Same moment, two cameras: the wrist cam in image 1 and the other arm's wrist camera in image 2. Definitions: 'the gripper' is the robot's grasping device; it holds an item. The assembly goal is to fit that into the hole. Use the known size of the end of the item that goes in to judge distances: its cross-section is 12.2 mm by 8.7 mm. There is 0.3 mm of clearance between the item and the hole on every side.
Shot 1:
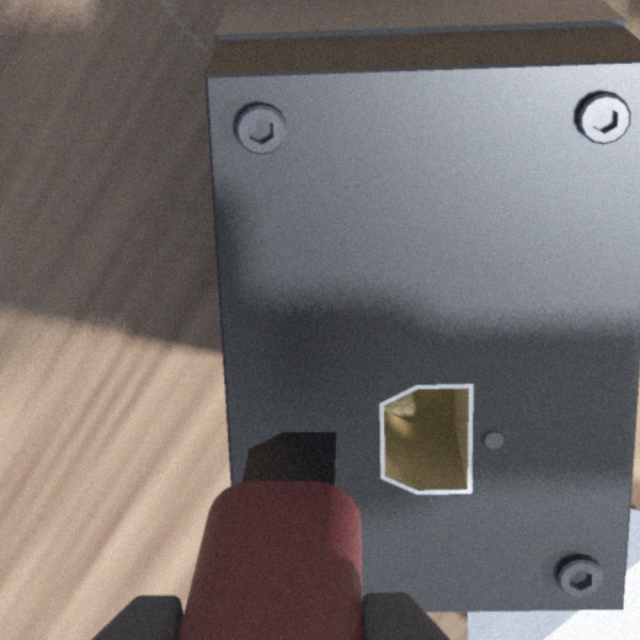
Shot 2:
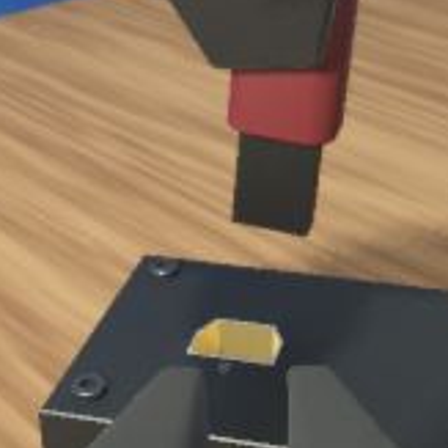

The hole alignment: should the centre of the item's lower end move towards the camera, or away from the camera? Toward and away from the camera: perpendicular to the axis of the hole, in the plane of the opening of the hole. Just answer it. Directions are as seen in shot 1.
Away
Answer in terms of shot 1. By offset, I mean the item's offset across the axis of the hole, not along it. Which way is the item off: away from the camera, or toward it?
toward
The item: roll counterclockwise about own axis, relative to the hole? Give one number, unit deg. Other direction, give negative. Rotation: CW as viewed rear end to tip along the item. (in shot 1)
-1
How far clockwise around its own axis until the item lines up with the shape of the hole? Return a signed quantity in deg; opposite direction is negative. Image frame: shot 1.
-1
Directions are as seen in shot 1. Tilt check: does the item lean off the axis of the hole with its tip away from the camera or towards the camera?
Away
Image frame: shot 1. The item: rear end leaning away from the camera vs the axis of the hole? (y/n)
No
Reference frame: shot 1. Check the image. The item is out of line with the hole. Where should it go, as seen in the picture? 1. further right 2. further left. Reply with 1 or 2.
1
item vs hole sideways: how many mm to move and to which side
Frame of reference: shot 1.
14.1 mm, right
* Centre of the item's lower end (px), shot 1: (293, 487)
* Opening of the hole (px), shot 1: (426, 440)
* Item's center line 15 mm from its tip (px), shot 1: (286, 559)
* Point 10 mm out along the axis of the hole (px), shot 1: (433, 487)
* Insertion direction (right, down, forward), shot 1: [0.04, -0.37, 0.93]
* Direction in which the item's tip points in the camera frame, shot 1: [0.06, -0.28, 0.96]
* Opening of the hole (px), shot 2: (238, 340)
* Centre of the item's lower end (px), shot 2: (275, 218)
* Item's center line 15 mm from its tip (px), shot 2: (284, 132)
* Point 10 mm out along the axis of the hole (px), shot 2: (236, 284)
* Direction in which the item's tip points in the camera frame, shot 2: [-0.08, 0.92, 0.38]
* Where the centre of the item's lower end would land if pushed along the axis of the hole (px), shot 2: (276, 293)
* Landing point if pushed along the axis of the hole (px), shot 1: (296, 421)
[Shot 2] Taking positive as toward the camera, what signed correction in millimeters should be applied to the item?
+13.1 mm
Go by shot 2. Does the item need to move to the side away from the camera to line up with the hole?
No
